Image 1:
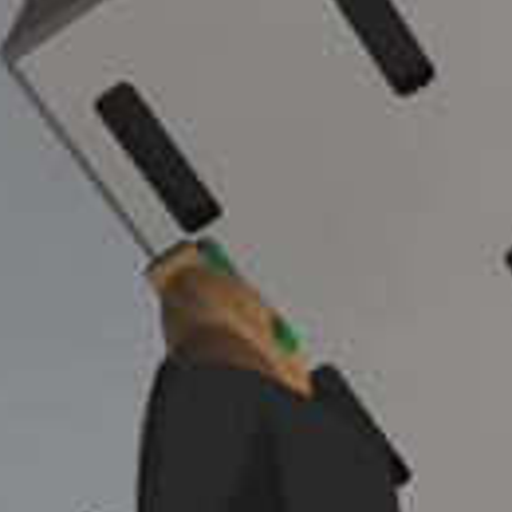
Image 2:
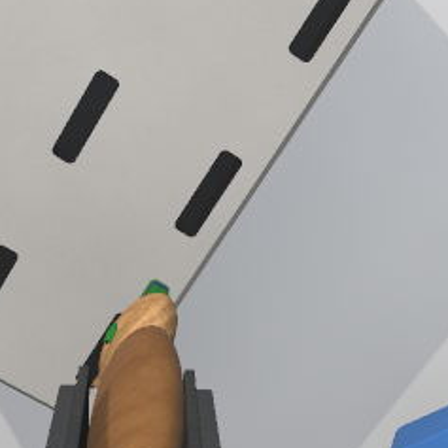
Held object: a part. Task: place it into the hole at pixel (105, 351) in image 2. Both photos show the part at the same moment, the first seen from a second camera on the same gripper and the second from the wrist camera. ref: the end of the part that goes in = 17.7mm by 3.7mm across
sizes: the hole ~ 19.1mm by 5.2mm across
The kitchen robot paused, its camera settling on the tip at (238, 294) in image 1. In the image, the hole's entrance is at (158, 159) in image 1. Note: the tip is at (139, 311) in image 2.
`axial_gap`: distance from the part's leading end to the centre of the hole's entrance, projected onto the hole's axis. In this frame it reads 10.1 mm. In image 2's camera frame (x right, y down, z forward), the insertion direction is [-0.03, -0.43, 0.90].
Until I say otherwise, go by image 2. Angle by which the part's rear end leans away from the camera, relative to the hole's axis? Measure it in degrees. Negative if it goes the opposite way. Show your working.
If it were straight, the part would be seen about 21° from end-on
It's seen about 21° from end-on
Its rear end leans 21 - 21 = 0°
So: 0
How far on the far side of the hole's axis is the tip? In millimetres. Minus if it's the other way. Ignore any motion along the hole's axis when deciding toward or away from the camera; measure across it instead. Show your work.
Image 2: tip at (139, 311), hole at (105, 351)
Image 1: tip at (238, 294), hole at (158, 159)
Let g be the gap along the axis, d the offset away from image 2's camera, and s the offset to the right in image 2
s ≈ 6.4 mm
In image 2 it looks -8.8 mm out along the axis: 0.4 g + 0.91 d - 0.03 s = -8.8
In image 1 it looks 13.1 mm out along the axis: 0.3 g - 0.31 d + 0.9 s = 13.1
Solving: g = 10.1 mm, d = -13.9 mm
So: -13.9
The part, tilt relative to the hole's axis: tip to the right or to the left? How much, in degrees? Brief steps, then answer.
Tip at (139, 311)
50 mm back along its center line: (134, 427)
If it were straight, that would be at (134, 427)
The difference has a component of 0.0 px to the right
At about 6.37 px/mm, that's 0.0 / 6.37 = 0.0 mm
Its rear end leans asin(0.0 / 50) = 0° that way
So: 0 degrees
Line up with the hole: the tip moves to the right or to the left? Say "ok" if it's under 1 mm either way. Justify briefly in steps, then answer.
Tip at (139, 311), hole at (105, 351)
Gap along the axis ≈ 10.1 mm
Pushed straight in, it lands at (139, 294)
Its miss has a component of 29.6 px to the right
Scale that way ≈ 4.65 px/mm
Offset = 29.6 / 4.65 = 6.4 mm
So: Left
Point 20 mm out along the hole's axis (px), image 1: (148, 218)
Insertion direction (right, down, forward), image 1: [-0.03, -0.43, 0.90]
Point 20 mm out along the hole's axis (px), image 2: (101, 391)
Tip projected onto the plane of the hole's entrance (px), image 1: (239, 262)
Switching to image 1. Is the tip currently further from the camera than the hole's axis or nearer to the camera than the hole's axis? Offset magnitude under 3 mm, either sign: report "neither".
Further
